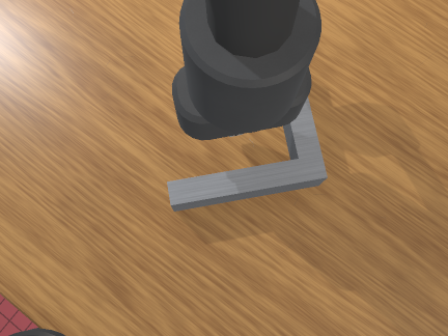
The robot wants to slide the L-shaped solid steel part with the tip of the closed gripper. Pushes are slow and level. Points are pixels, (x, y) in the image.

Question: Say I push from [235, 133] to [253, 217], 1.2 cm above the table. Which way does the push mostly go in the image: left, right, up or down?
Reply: down

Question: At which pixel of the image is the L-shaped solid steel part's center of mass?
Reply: [266, 152]

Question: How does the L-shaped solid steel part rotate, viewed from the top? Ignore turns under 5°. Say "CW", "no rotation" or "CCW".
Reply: CCW
